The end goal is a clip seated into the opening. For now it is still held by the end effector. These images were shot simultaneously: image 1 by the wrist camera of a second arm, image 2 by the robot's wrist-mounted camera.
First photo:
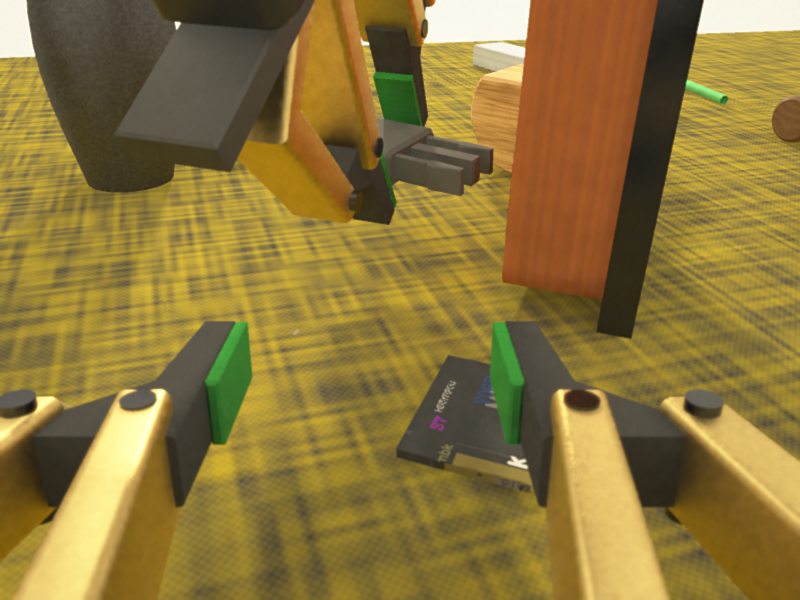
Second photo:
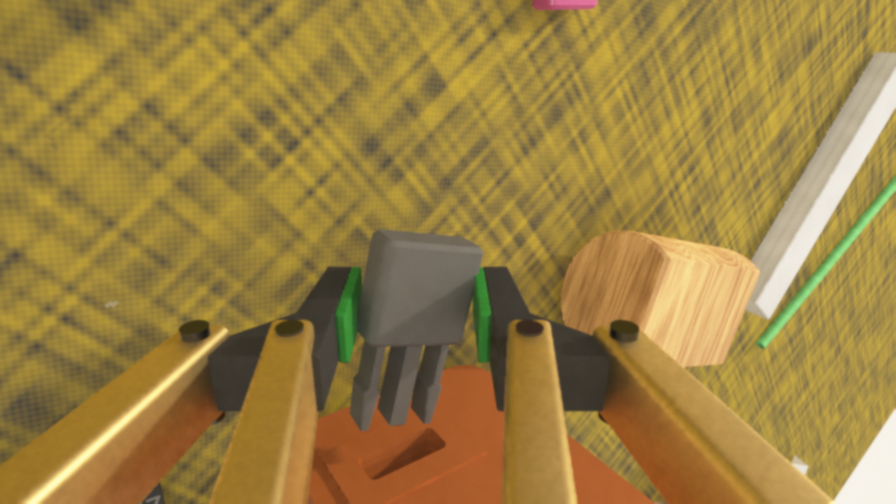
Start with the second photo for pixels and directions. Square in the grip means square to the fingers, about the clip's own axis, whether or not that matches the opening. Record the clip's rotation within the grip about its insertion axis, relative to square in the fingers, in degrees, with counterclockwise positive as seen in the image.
+29°

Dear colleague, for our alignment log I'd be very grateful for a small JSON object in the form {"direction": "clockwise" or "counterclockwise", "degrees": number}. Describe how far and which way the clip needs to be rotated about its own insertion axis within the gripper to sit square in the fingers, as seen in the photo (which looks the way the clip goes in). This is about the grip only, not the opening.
{"direction": "clockwise", "degrees": 29}

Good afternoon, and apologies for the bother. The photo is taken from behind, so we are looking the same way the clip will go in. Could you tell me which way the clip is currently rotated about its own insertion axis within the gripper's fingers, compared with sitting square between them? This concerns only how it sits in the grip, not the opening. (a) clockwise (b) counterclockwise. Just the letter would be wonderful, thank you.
b

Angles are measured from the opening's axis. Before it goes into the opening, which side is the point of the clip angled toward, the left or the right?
It's angled toward the left.

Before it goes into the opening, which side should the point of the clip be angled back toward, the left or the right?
It should be angled back toward the right.

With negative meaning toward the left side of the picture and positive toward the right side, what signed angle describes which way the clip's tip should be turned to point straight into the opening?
+13°

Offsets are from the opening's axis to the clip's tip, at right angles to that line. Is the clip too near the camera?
Yes

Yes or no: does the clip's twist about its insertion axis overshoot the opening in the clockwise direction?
Yes

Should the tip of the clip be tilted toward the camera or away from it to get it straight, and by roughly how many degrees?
Away from the camera, 8°

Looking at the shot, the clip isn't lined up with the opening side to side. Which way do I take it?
Right
